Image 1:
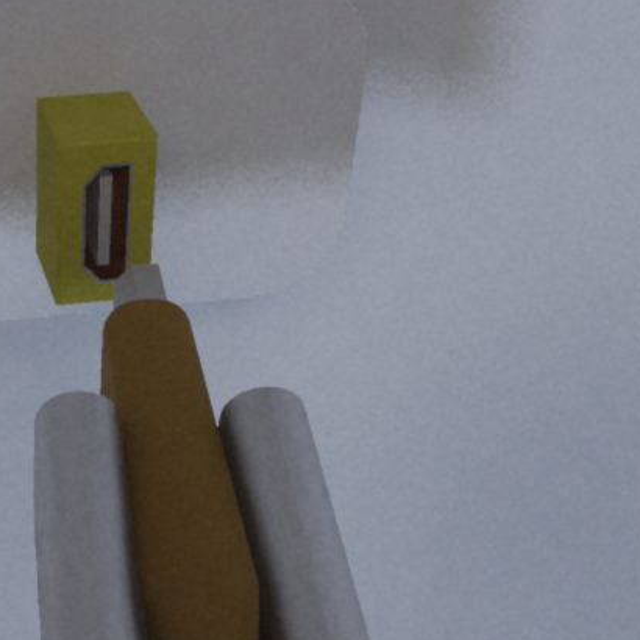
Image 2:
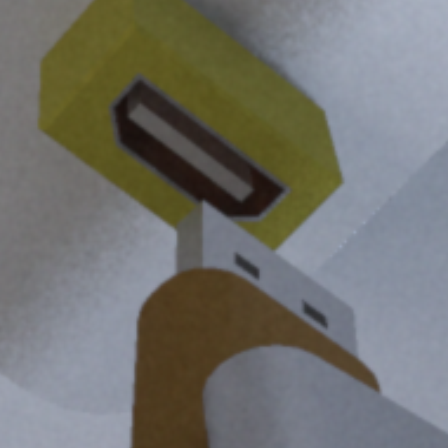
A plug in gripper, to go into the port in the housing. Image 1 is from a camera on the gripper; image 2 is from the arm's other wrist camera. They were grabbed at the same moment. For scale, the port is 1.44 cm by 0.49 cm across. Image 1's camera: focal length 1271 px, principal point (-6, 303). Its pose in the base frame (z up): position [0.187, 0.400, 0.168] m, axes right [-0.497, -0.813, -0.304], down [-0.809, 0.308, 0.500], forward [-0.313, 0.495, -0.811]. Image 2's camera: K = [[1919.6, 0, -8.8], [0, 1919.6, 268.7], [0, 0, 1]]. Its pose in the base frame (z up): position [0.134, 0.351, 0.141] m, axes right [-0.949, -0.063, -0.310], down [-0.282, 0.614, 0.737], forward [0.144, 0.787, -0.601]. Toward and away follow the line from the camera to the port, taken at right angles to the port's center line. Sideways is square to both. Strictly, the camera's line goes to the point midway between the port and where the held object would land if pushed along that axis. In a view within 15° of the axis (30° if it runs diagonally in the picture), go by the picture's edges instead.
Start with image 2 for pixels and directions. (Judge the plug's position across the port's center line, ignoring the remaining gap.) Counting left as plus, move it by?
3 mm
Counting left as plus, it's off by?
-3 mm
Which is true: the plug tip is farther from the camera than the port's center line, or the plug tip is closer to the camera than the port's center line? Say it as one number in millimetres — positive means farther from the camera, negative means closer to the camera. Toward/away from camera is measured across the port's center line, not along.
+4
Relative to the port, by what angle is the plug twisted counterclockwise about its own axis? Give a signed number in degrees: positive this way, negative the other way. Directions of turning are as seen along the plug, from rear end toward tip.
0
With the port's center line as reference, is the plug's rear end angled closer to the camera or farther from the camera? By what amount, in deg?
farther, 7°
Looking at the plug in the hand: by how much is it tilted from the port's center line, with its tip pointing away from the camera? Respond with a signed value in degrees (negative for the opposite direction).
-7
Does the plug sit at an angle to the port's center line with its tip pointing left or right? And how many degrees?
right, 4°
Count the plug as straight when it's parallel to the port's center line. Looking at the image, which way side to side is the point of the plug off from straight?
Right
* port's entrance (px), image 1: (106, 224)
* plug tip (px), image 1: (133, 319)
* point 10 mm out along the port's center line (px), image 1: (127, 268)
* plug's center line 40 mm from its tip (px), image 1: (188, 599)
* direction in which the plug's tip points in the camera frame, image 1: [-0.02, -0.55, 0.84]
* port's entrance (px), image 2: (191, 157)
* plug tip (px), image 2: (257, 273)
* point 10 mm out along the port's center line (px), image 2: (199, 220)
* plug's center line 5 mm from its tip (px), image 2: (258, 316)
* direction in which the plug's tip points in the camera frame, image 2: [0.09, -0.59, 0.80]
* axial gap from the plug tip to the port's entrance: 12 mm
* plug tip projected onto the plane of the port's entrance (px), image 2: (244, 192)
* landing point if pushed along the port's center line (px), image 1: (107, 263)
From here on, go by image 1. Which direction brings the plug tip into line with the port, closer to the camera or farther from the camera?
closer
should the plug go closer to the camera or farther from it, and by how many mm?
closer to the camera, 5 mm
